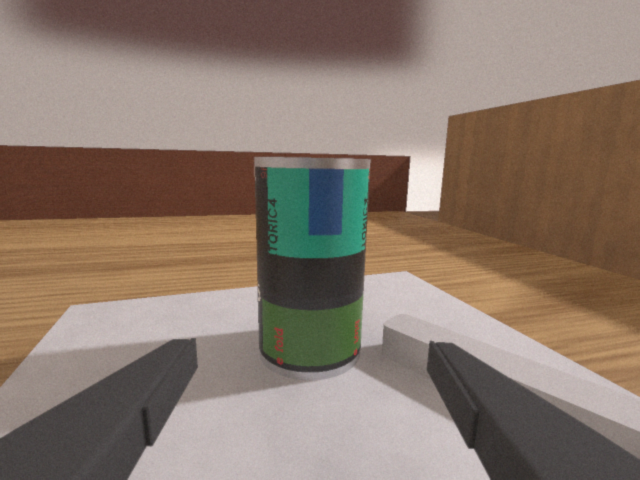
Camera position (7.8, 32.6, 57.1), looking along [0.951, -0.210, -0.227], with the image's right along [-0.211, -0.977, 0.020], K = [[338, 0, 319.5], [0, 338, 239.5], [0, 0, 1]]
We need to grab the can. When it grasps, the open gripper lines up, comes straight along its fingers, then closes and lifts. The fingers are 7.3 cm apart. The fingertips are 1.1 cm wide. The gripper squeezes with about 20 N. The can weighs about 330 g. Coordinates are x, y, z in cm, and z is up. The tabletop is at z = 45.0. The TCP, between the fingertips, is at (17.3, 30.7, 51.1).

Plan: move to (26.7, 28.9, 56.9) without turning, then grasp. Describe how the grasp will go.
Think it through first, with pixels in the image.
Open fingertips: (248, 163) and (380, 165)
Their height above the table: 11.9 cm
Way in: clear.
The fingers overlap it by 2.4 cm from their tips.
Width at the pads: 6.2 cm
Once gripped, the pads press on it about 15° from head-on.
Weight: about 330 g
Center of mass: (311, 259)
The pads can hold that.
Answer: It's held firmly, and lifts cleanly.

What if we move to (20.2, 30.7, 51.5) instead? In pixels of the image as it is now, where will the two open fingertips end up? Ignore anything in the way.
(206, 303) and (390, 305)

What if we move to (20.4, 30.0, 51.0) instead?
(225, 311) and (403, 314)

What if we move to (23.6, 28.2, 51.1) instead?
(265, 280) and (408, 282)
